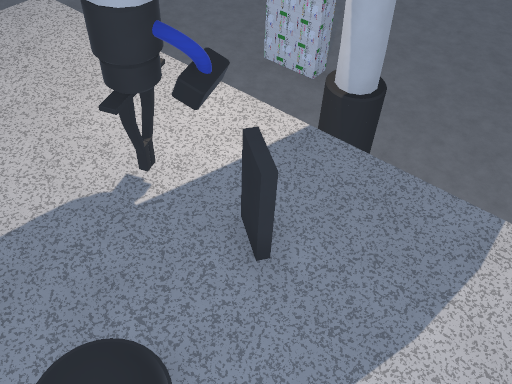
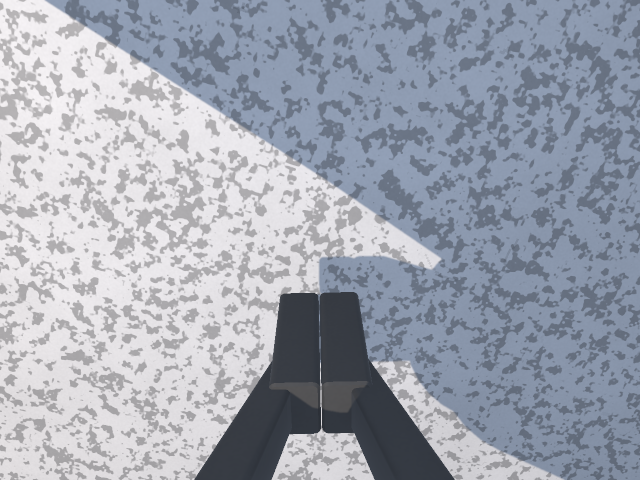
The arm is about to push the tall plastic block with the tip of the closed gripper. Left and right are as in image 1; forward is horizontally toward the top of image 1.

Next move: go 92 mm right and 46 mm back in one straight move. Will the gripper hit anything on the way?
No.
